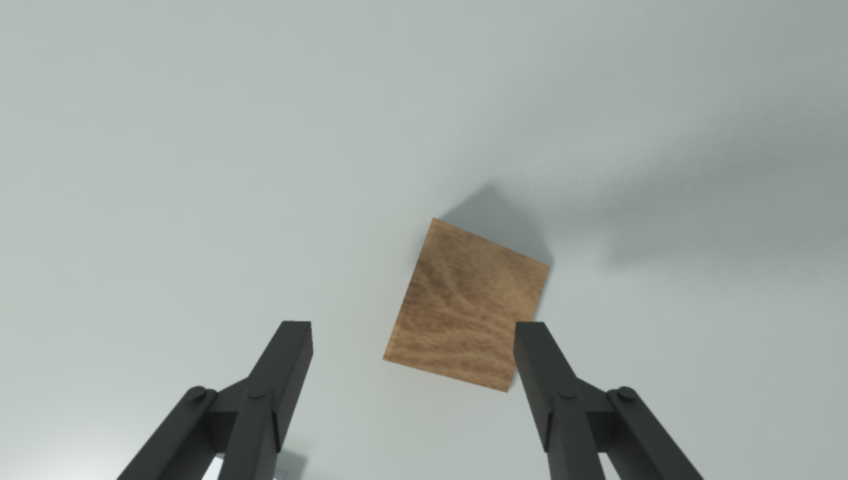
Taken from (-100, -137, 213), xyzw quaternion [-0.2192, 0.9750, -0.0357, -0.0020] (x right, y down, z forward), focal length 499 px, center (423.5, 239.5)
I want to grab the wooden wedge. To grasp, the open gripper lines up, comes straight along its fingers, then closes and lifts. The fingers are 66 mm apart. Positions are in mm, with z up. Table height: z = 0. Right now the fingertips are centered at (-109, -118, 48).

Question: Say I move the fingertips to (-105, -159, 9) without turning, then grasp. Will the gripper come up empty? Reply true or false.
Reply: true

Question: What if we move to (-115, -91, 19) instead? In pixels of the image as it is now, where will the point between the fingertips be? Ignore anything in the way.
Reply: (397, 401)

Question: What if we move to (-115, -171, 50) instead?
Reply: (499, 199)

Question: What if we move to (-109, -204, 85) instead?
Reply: (551, 61)
